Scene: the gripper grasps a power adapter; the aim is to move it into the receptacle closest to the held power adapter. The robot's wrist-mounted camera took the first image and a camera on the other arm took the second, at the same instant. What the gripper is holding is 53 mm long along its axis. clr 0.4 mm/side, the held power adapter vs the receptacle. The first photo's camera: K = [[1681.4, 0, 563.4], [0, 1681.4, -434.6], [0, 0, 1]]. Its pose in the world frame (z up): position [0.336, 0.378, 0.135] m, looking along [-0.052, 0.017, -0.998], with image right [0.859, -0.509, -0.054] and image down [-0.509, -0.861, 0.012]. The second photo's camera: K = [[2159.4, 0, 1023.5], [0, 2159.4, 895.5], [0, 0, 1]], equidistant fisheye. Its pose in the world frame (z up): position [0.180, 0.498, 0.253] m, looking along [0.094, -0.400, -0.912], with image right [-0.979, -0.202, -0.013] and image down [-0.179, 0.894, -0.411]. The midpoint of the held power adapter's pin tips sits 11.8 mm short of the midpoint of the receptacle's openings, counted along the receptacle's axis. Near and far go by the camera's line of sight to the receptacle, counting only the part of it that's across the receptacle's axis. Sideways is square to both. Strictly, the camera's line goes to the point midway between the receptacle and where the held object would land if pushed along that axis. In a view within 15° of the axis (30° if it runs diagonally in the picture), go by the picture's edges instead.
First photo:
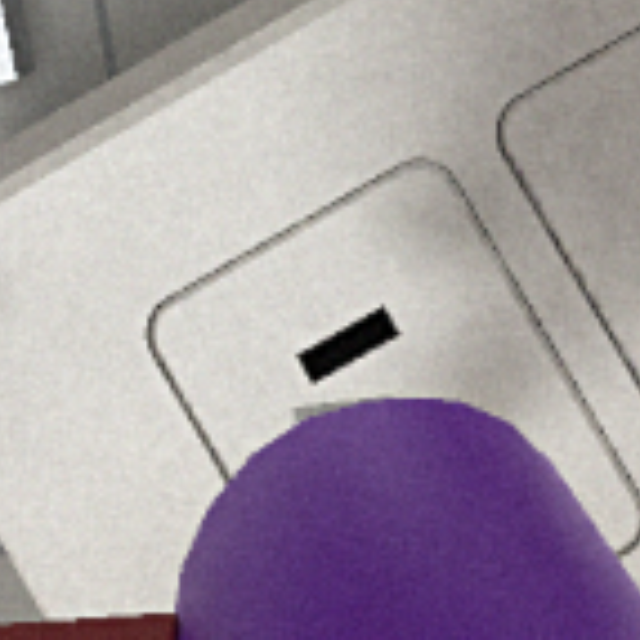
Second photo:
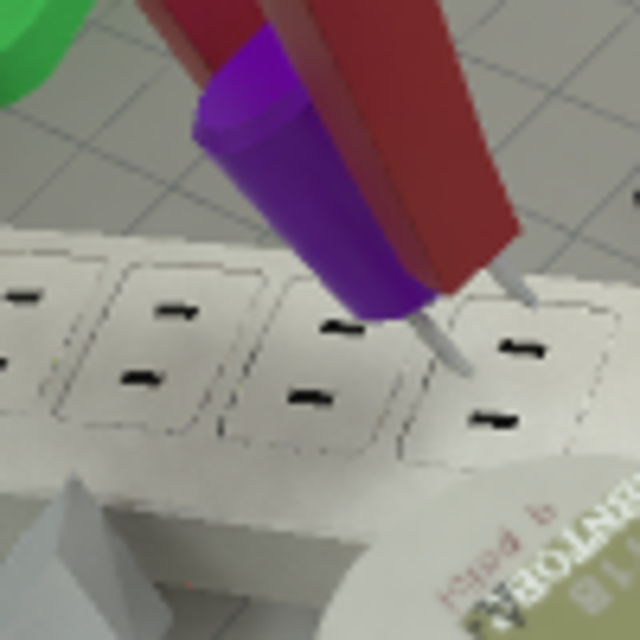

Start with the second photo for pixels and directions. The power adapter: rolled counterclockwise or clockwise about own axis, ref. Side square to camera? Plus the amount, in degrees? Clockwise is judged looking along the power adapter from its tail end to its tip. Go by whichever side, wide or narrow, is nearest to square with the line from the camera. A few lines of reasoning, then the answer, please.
Across its tip, its midline runs from x=459, y=374 to x=529, y=297
Square to the camera, that would run from x=454, y=370 to x=535, y=301
So it's rolled about 13° counterclockwise
So: 13° counterclockwise
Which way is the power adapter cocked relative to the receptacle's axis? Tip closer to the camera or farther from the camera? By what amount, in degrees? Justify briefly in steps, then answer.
If it were straight, the power adapter would be seen about 42° from end-on
It's seen about 54° from end-on
Its tail end leans 54 - 42 = 12° farther from the camera, so its tip points closer to the camera
So: 12° closer
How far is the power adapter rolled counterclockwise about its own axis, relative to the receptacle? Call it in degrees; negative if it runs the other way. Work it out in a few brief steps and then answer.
Across its tip, its midline runs from x=459, y=374 to x=529, y=297
Matched to the receptacle, that would run from x=477, y=377 to x=511, y=295
So it's rolled about 29° clockwise
So: -29
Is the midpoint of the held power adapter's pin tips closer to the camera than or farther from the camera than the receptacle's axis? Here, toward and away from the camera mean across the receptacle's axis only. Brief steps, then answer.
The second photo: tip at x=494, y=335, receptacle at x=508, y=383
The first photo: tip at x=345, y=522, receptacle at x=395, y=425
Let g be the gap along the axis, d the offset away from the second photo's camera, and s the offset to the right in the second photo
s ≈ 0.4 mm
In the second photo it looks 6.7 mm out along the axis: 0.65 g + 0.76 d = 6.7
In the first photo it looks -1.3 mm across the axis (right is positive): 0.99 d - 0.16 s = -1.3
Solving: g = 11.8 mm, d = -1.2 mm
So: closer
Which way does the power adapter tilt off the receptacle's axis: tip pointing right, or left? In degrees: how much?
17° right
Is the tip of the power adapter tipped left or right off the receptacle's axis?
right
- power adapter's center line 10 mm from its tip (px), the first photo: x=365, y=588
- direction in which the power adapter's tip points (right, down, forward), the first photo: [-0.24, 0.17, 0.96]
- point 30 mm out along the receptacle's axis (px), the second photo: x=460, y=242
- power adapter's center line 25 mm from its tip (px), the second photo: x=393, y=215
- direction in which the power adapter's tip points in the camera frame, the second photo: [0.35, 0.44, 0.83]
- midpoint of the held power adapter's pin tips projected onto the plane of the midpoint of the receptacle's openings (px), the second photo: x=512, y=389
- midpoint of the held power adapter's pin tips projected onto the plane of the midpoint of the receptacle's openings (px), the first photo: x=377, y=422
